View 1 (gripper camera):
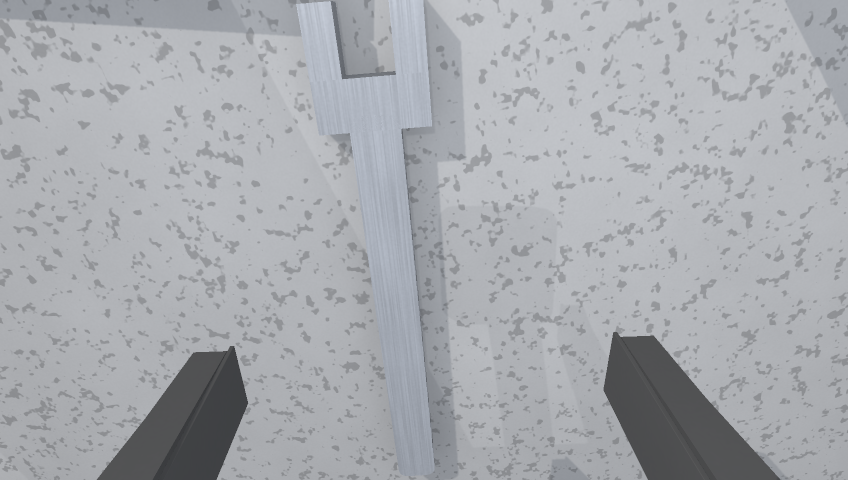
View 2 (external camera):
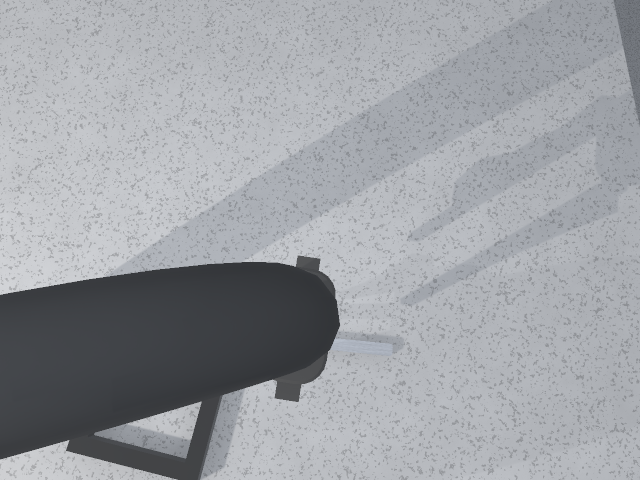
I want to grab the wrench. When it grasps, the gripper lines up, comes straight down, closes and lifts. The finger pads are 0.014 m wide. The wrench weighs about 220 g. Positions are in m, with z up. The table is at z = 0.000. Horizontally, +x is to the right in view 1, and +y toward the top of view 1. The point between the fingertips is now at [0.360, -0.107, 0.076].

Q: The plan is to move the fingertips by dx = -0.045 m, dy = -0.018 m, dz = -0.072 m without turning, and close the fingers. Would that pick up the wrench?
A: No
